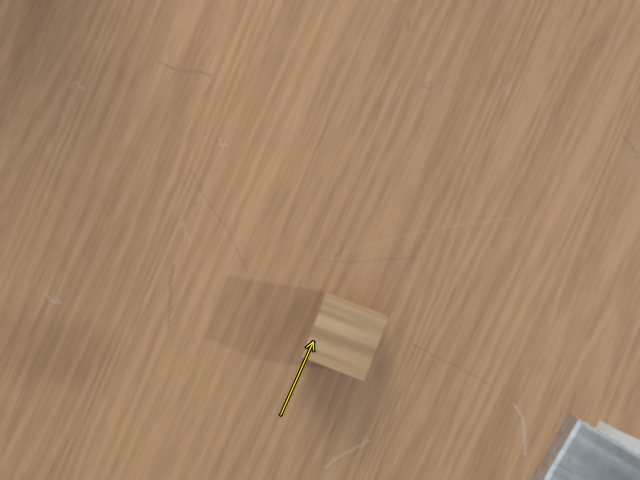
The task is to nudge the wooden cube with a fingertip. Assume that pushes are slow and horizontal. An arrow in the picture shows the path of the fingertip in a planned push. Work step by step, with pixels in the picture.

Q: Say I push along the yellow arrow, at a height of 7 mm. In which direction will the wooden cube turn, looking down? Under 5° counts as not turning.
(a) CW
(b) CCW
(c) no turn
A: Center of mass: (344, 334)
Path: (280, 415) to (313, 341)
Looking along the push, its line passes 9 mm left of the center of mass.
Pushing on the left turns it clockwise.
Answer: a
